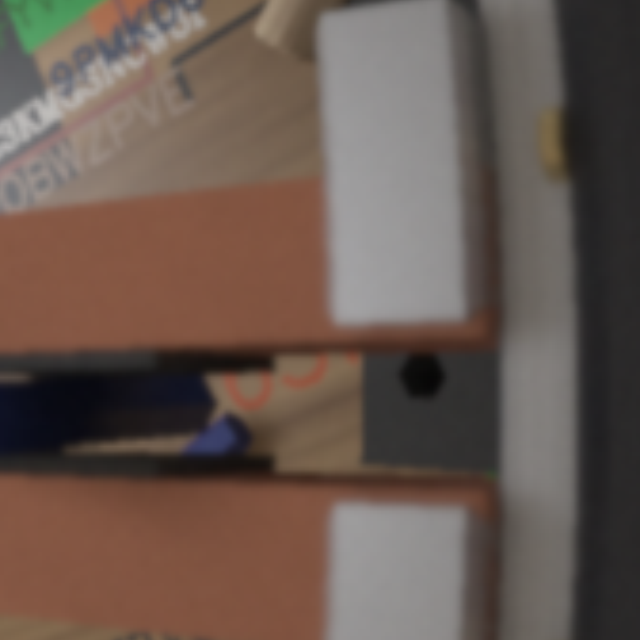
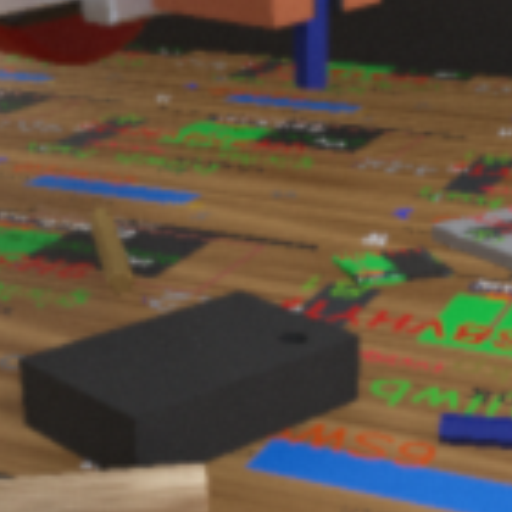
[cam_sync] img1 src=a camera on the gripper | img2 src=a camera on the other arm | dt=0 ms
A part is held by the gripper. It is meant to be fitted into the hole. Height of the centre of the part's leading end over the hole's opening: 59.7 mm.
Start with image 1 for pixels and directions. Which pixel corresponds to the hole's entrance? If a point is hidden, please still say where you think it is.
(422, 375)
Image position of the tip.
(189, 403)
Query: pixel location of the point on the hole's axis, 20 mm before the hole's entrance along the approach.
(370, 383)
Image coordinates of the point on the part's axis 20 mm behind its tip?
(78, 411)
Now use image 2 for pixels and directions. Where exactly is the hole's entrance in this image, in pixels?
(293, 338)
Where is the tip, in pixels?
(311, 86)
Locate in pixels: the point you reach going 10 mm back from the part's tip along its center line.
(311, 38)
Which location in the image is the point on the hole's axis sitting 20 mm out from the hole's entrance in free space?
(294, 257)
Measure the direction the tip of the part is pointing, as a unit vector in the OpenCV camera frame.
[0.00, 0.89, 0.46]
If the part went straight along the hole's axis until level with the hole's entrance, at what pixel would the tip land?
(307, 343)
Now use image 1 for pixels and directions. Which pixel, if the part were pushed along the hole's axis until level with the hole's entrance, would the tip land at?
(393, 375)
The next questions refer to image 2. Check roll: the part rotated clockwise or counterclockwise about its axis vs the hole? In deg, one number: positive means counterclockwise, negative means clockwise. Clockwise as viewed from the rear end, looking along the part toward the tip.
3
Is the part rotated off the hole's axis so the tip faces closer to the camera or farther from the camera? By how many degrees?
2° farther
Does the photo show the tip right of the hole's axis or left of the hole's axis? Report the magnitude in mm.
3 mm right
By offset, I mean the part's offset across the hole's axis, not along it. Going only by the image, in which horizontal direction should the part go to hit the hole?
Leftward
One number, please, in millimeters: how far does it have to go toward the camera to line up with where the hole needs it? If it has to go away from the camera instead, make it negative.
-3 mm
